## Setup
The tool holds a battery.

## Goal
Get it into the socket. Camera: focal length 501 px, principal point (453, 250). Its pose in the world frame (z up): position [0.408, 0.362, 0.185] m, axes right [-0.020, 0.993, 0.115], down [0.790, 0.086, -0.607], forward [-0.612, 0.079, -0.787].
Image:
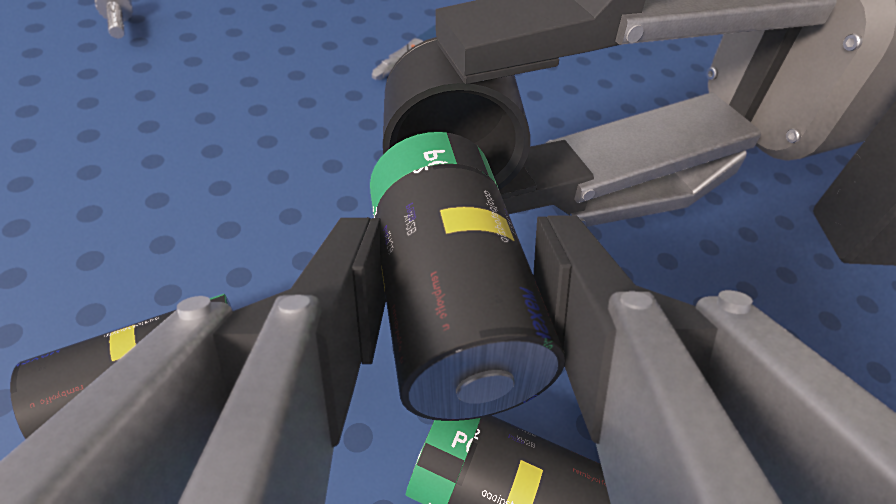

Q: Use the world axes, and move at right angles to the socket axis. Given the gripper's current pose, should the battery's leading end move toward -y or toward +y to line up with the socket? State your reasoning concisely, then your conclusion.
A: Move to the right ≈ 8.1 mm, along [-0.09, 0.98, 0.16]
Move away from the viewer ≈ -1.7 mm, along [0.04, 0.17, -0.98]
y: 8.1 × 0.98 + -1.7 × 0.17 = 7.6 mm
Answer: +y

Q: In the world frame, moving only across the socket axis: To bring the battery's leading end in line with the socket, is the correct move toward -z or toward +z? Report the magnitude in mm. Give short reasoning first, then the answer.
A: Move to the right ≈ 8.1 mm, along [-0.09, 0.98, 0.16]
Move away from the viewer ≈ -1.7 mm, along [0.04, 0.17, -0.98]
z: 8.1 × 0.16 + -1.7 × -0.98 = 3.0 mm
Answer: +z, 3.0 mm

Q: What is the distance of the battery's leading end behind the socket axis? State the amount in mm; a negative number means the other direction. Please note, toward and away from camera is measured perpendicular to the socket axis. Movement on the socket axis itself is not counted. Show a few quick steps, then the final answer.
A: Tip at (430, 182), socket at (457, 149)
Gap along the axis ≈ 10.9 mm
Pushed straight in, it lands at (429, 156)
Its miss has a component of 4.6 px away from the viewer
Scale that way ≈ 2.78 px/mm
Offset = 4.6 / 2.78 = 1.7 mm
Answer: 1.7

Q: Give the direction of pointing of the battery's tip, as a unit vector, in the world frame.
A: [-0.97, -0.21, -0.09]

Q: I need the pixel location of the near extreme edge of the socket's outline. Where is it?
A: (453, 97)

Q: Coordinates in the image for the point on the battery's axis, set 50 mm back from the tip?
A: (471, 336)

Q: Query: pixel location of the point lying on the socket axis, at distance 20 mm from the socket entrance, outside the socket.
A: (462, 198)
